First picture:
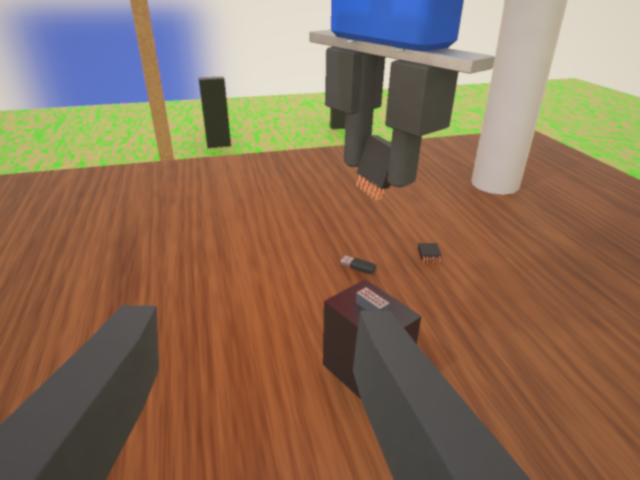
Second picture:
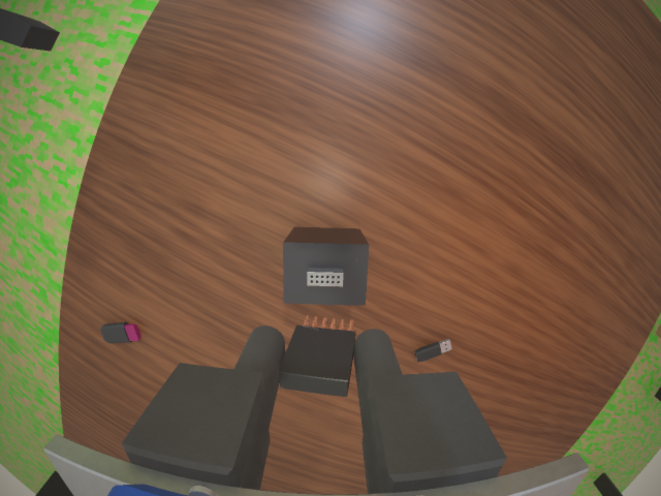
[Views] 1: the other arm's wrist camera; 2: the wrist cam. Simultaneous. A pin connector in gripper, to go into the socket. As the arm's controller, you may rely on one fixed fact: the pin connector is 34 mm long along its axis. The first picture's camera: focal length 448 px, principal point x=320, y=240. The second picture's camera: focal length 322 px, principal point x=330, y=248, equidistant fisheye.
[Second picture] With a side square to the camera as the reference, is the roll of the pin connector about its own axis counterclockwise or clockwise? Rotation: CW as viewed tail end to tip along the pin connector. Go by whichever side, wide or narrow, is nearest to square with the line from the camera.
counterclockwise

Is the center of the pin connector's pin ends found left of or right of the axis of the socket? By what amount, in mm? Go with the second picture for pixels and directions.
2.7 mm right

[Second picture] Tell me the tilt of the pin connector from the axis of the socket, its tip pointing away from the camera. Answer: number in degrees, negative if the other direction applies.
-12

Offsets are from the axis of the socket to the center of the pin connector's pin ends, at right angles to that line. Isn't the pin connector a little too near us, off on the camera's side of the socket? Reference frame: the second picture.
Yes

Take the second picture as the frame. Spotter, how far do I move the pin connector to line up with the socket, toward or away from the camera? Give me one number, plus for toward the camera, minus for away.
-10.3 mm

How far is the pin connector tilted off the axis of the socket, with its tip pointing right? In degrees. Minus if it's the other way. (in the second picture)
9
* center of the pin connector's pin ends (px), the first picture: x=368, y=192
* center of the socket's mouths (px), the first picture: x=372, y=297
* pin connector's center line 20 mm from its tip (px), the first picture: x=378, y=163
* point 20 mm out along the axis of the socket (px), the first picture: x=374, y=275
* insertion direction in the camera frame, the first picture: [-0.01, 0.85, 0.53]
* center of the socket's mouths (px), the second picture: x=325, y=279
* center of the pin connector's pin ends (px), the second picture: x=329, y=322
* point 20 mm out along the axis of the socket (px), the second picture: x=324, y=289
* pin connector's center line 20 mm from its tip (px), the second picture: x=320, y=356
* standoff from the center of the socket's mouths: 86.6 mm
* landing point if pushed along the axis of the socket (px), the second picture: x=329, y=264
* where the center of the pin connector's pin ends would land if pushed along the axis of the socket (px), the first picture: x=360, y=301

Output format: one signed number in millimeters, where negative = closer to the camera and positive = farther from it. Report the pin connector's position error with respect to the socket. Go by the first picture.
-5.8
